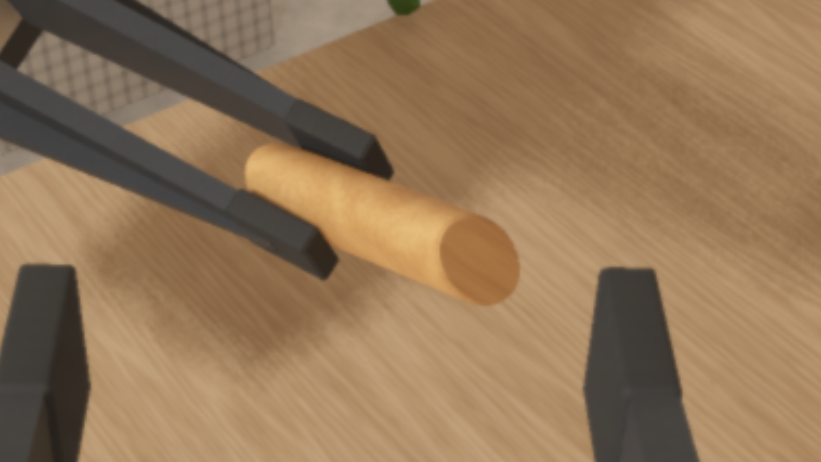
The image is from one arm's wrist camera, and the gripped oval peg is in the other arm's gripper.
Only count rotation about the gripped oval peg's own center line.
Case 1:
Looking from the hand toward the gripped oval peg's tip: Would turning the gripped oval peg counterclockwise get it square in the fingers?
Yes

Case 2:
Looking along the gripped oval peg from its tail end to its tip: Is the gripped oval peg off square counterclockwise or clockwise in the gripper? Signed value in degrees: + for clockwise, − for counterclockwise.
+8

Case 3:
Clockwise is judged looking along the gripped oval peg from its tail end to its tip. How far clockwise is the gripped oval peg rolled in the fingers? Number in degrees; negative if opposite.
+8

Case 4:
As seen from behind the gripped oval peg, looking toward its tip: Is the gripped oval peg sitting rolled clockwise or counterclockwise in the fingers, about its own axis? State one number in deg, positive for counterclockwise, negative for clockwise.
-8

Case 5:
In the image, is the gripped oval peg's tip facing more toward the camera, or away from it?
Toward
